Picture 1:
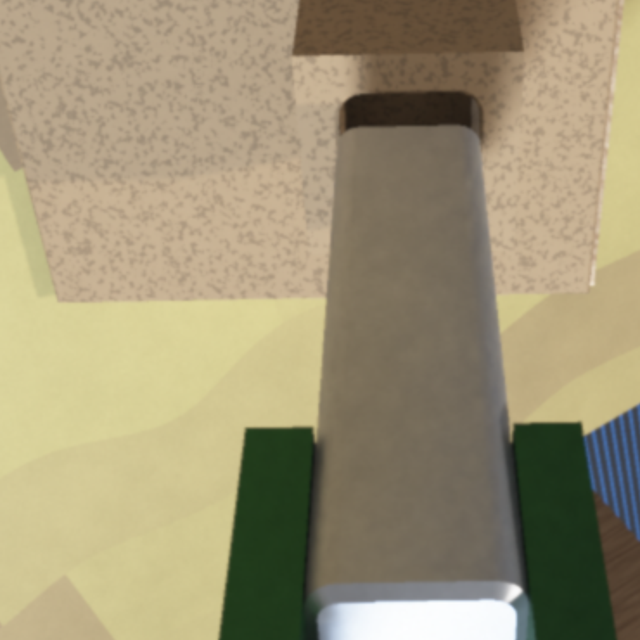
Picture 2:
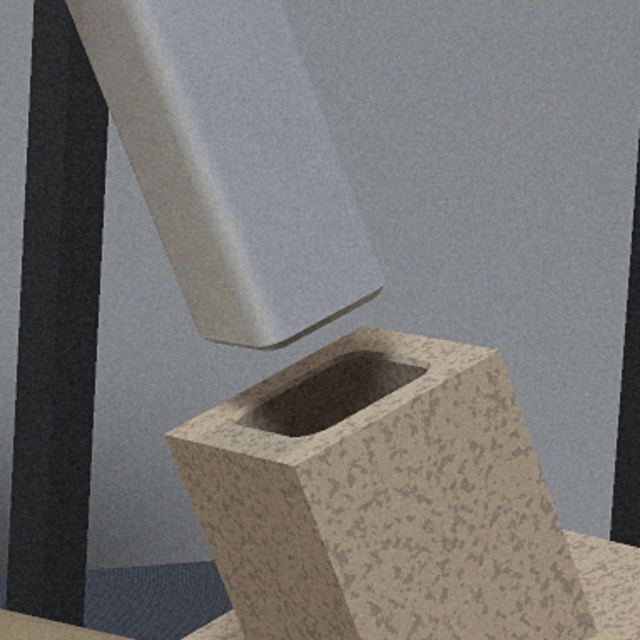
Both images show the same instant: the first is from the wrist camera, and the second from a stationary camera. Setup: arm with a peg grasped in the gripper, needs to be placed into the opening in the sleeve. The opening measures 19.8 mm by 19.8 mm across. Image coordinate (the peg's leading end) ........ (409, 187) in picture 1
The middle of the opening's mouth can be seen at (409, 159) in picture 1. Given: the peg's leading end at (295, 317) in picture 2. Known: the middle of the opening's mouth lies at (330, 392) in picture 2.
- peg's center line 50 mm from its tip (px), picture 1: (413, 420)
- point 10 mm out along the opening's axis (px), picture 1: (410, 195)
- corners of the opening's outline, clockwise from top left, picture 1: (337, 95), (480, 93), (476, 217), (344, 220)
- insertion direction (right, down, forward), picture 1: [-0.01, -0.70, 0.71]
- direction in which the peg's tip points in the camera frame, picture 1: [0.00, -0.69, 0.73]
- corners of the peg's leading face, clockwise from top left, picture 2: (206, 341), (314, 283), (385, 292), (275, 352)
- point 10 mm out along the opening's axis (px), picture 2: (303, 319)
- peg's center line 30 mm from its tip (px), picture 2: (207, 88)
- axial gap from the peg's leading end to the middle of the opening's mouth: 1.0 cm
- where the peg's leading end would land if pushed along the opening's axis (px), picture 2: (323, 391)
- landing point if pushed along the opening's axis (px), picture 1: (408, 150)
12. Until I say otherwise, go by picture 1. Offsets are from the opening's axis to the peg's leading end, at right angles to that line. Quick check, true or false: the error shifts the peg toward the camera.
True
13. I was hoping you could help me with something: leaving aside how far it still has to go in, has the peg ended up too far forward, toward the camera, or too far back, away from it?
forward
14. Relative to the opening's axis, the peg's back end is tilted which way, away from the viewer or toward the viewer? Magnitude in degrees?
toward, 1.2°
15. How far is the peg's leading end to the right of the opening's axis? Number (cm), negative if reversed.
0.0
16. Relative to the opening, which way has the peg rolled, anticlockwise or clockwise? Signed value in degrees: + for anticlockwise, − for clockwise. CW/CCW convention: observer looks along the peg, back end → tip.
0.0
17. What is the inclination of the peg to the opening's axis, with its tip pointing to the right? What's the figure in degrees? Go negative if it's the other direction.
0.0
